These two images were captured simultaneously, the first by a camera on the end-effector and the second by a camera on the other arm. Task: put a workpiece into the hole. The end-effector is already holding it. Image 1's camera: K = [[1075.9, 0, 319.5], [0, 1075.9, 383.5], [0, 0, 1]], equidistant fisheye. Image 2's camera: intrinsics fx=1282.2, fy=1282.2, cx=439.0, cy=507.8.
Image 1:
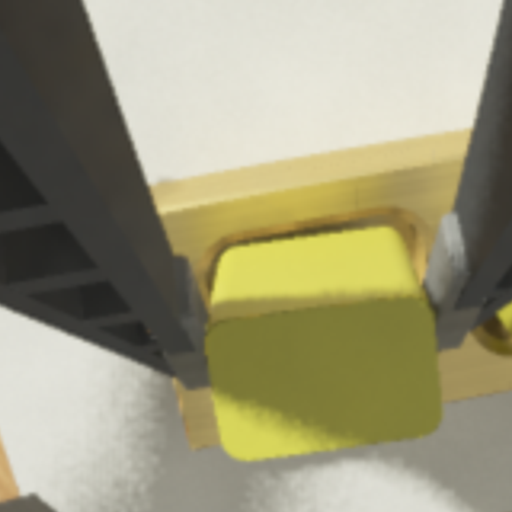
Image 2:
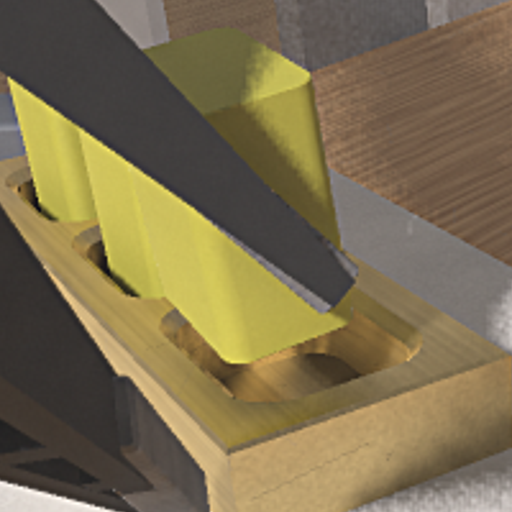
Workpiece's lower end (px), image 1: [317, 297]
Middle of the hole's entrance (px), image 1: [323, 307]
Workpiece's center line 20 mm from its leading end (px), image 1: [322, 345]
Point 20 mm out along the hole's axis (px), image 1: [338, 365]
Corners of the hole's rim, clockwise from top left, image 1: [198, 252], [421, 211], [439, 360], [230, 399]
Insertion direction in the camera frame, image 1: [-0.10, -0.45, 0.89]
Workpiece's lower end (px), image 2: [256, 304]
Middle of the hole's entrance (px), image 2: [287, 331]
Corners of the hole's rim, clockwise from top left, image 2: [159, 315], [313, 270], [426, 347], [255, 405]
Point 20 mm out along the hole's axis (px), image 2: [266, 190]
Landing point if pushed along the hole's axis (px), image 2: [262, 341]
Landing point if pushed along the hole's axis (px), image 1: [313, 283]
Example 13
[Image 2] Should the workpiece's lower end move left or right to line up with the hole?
Right
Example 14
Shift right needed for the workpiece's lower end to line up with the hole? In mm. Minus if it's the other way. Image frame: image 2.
4
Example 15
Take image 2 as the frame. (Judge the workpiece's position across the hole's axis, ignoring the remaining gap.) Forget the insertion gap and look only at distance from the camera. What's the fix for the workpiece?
Move it away from the camera.
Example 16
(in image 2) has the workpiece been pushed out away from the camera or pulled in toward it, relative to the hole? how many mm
pulled in toward the camera, 2 mm
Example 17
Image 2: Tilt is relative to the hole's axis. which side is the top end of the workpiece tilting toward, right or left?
left
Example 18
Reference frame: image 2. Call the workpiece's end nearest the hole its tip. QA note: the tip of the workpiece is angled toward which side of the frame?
Right
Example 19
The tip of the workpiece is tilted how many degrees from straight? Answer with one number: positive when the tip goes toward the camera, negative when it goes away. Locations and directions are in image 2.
-5°
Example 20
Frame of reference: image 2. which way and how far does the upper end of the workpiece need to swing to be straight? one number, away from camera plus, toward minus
+5°
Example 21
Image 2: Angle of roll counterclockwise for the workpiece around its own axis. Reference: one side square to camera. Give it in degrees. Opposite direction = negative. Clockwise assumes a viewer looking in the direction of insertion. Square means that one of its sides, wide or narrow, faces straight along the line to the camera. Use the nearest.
17
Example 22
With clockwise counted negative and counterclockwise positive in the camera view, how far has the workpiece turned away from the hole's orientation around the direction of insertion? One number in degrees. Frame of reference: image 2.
-2°
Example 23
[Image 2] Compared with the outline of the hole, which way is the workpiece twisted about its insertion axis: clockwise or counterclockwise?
It's twisted clockwise.
